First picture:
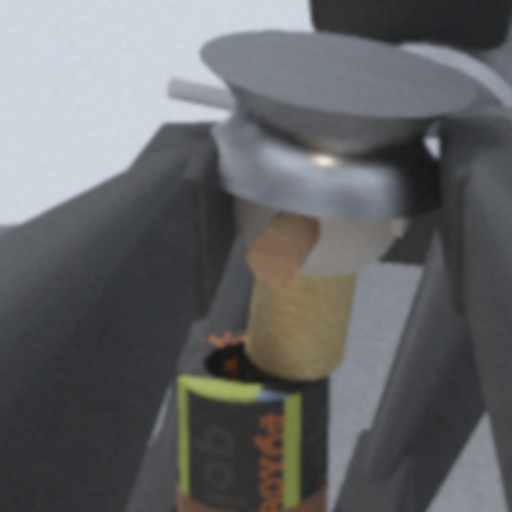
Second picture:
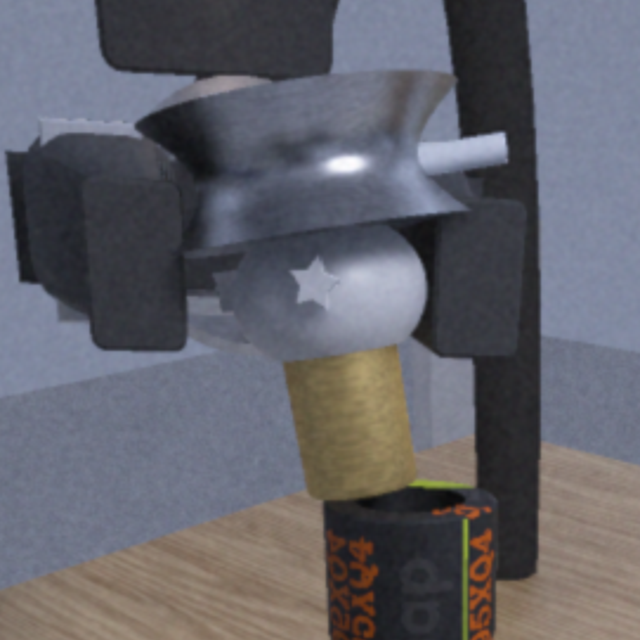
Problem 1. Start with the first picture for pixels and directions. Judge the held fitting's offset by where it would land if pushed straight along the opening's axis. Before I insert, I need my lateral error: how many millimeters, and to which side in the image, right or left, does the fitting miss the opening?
6 mm, right
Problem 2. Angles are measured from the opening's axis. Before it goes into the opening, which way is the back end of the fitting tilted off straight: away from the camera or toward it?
The back end is tilted 5° toward the camera.
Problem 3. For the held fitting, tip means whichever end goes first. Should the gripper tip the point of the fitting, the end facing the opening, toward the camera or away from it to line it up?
Toward the camera
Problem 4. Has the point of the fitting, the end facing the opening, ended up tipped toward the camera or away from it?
Away from it
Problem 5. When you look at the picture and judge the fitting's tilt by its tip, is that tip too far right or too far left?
The tip is too far left.
